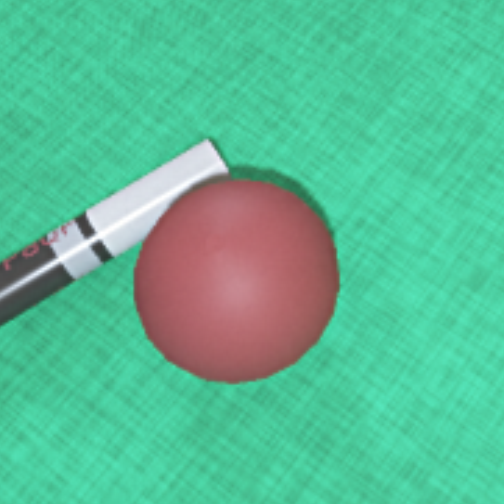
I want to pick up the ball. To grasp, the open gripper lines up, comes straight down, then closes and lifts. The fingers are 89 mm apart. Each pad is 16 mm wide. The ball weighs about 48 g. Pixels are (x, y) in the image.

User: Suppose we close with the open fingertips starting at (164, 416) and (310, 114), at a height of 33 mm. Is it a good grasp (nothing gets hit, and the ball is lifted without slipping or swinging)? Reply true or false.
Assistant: true
